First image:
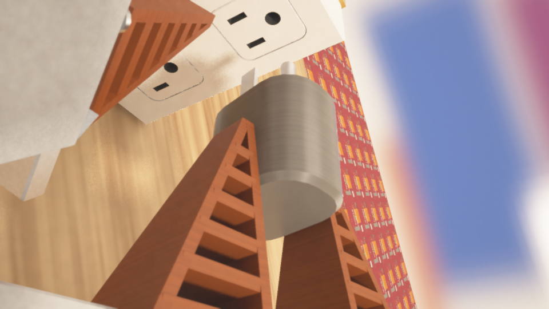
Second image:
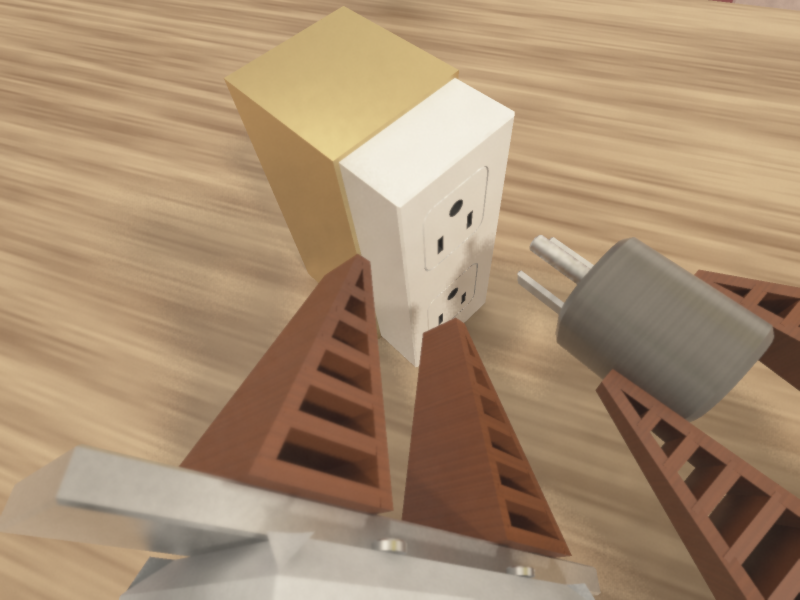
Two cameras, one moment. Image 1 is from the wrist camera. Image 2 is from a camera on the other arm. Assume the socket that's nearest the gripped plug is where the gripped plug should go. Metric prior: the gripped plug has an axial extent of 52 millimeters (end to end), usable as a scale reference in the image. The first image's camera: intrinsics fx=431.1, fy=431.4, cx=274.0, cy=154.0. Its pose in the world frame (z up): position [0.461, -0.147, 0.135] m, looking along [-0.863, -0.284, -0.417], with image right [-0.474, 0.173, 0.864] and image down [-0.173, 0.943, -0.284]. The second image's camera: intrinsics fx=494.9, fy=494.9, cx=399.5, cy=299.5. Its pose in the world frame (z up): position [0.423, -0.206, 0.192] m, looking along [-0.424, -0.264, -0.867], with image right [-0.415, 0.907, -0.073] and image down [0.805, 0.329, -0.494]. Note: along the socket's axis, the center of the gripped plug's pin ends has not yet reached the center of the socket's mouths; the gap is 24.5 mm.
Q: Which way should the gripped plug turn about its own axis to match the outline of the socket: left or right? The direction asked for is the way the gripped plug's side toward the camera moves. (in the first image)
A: Right
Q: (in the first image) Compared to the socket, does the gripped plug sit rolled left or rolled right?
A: Left
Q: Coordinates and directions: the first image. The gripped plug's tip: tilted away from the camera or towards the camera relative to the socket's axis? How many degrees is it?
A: Away, 1°
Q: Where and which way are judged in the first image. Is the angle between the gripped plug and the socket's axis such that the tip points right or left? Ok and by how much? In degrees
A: Right, 1°
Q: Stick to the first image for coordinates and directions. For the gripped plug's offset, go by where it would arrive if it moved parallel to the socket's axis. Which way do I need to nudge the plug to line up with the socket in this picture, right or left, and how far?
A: Left, 6.1 mm
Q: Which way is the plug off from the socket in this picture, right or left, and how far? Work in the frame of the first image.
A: Right, 6.1 mm
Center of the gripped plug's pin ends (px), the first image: (274, 75)
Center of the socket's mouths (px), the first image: (258, 25)
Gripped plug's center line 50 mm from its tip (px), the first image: (270, 208)
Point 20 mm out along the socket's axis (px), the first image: (256, 63)
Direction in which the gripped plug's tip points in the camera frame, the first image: [0.02, -0.80, 0.59]
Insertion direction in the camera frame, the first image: [0.01, -0.82, 0.58]
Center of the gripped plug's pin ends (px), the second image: (534, 251)
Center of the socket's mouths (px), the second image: (455, 221)
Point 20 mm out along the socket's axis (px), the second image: (509, 260)
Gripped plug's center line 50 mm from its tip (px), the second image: (711, 380)
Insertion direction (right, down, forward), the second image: [-0.69, -0.60, 0.40]
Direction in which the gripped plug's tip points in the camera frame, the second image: [-0.68, -0.61, 0.41]
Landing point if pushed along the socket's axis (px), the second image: (464, 203)
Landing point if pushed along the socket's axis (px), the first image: (275, 27)
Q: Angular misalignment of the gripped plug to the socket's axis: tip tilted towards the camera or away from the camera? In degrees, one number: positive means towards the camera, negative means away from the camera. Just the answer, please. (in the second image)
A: -1
